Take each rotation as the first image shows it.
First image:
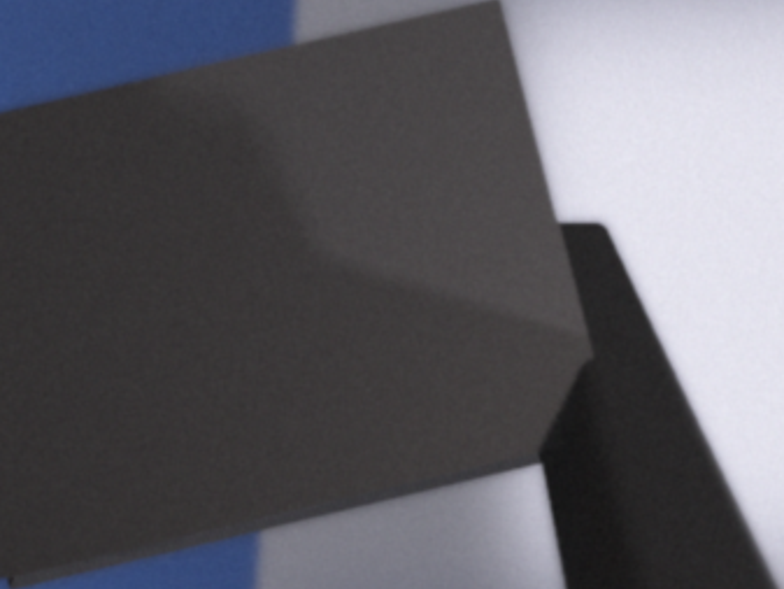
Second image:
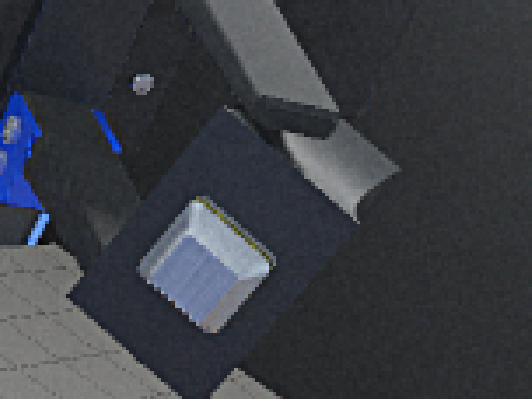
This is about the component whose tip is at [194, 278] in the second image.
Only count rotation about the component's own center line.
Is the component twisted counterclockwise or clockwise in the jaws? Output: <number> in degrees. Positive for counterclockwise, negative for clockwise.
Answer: 13

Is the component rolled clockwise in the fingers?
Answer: No

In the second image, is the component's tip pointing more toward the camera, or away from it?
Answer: Toward
